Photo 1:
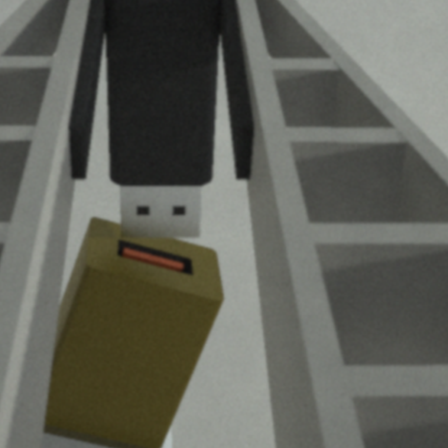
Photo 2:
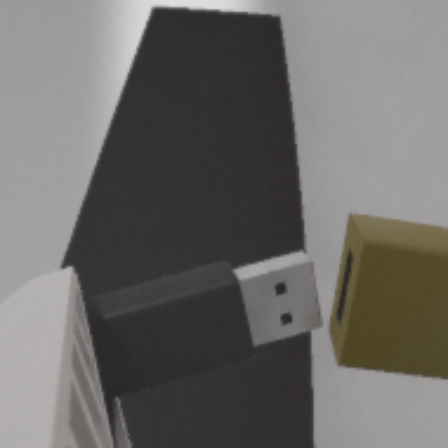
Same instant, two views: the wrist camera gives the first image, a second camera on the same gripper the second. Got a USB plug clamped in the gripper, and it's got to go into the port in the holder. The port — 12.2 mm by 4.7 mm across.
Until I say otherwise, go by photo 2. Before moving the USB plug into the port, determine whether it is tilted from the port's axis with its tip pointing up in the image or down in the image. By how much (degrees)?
up, 21 degrees

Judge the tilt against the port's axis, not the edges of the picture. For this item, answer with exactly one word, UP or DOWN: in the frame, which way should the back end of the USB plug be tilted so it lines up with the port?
UP

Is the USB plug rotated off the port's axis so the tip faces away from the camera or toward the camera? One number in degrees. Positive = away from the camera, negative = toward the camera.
4

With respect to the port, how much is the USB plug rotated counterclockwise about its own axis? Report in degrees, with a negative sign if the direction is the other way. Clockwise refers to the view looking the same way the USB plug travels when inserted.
0
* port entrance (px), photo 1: (155, 257)
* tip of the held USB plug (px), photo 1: (160, 228)
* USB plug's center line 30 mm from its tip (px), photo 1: (162, 61)
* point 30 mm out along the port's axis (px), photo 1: (221, 85)
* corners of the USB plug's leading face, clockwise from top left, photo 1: (122, 218), (199, 218), (200, 239), (120, 239)
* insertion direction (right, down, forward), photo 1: [-0.33, 0.90, 0.28]
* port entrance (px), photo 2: (344, 288)
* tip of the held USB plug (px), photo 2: (313, 288)
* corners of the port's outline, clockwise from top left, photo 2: (348, 247), (353, 257), (339, 329), (336, 316)
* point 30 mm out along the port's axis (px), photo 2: (158, 267)
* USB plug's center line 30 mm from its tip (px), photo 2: (132, 339)
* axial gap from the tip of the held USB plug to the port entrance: 5.0 mm
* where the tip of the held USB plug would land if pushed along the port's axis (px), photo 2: (343, 292)
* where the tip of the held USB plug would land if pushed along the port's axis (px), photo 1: (150, 255)
